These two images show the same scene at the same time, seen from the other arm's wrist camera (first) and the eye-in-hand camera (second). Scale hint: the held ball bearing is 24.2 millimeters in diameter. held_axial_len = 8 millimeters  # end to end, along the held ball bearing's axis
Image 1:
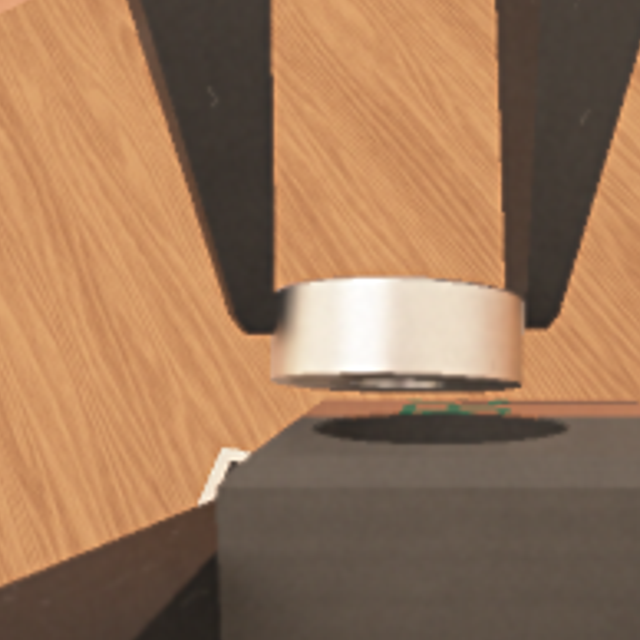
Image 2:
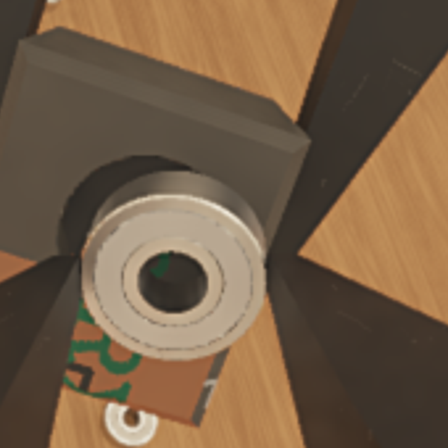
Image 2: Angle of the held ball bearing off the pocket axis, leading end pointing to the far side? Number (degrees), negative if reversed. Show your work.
If it were straight, the held ball bearing would be seen about 18° from end-on
It's seen about 27° from end-on
Its back end leans 27 - 18 = 9° to the far side, so its leading end points to the near side
Answer: -9
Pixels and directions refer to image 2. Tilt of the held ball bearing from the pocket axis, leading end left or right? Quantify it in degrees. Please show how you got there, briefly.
Leading end at (176, 253)
10 mm back along its center line: (171, 289)
If it were straight, that would be at (177, 278)
The difference has a component of 5.0 px left
At about 7.98 px/mm, that's 5.0 / 7.98 = 0.6 mm
Its back end leans asin(0.6 / 10) = 3° that way, so its leading end points right
Answer: 3° right
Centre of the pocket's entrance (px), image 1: (442, 425)
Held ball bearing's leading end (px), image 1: (397, 384)
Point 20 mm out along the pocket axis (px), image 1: (440, 215)
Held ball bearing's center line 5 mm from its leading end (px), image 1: (398, 332)
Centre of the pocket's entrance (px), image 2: (145, 243)
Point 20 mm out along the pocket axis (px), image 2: (140, 292)
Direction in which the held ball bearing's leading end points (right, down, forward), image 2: [0.06, -0.46, 0.89]
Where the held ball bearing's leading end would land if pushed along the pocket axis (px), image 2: (176, 245)
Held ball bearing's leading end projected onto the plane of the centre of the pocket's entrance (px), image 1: (398, 427)
